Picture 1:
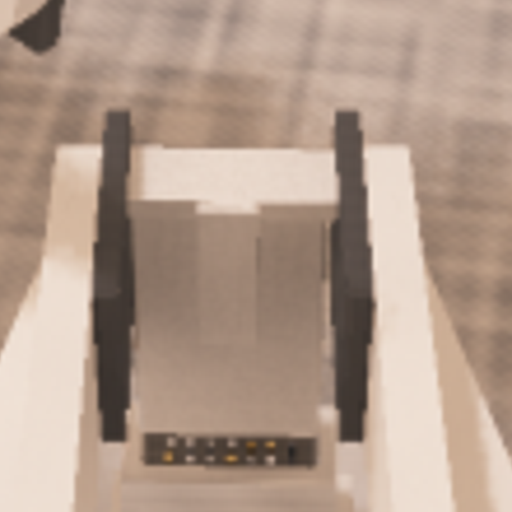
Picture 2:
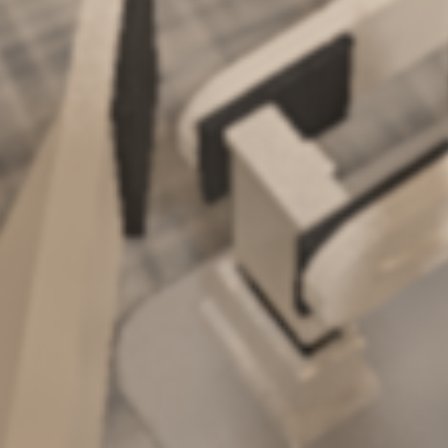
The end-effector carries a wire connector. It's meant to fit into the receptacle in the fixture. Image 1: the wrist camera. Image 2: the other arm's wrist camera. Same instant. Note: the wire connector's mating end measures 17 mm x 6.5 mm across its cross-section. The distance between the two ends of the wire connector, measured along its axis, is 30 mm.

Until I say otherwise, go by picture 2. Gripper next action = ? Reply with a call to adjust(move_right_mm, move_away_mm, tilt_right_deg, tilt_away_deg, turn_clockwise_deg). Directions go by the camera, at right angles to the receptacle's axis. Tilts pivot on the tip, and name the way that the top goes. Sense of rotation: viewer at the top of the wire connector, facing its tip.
adjust(0.0, 0.1, 0, 0, 0)
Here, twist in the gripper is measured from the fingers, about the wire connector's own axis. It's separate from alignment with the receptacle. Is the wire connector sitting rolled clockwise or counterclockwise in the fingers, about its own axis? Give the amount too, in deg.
clockwise, 2°
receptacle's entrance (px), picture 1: (230,440)
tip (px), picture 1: (230,411)
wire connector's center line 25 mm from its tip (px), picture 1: (229,217)
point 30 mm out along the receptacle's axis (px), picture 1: (230,210)
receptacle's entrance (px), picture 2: (288,300)
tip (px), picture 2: (288,287)
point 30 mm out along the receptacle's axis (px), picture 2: (290,187)
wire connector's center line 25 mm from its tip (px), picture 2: (290,191)
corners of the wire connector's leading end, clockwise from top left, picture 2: (233,253), (272,230), (345,321), (305,346)
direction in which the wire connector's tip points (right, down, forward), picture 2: [-0.02, 0.58, 0.81]
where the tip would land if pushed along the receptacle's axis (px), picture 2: (288,301)
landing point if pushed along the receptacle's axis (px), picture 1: (230,440)
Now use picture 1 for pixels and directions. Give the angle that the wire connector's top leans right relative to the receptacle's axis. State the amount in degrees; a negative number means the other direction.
0
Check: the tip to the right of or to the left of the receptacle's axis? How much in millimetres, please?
0.0 mm
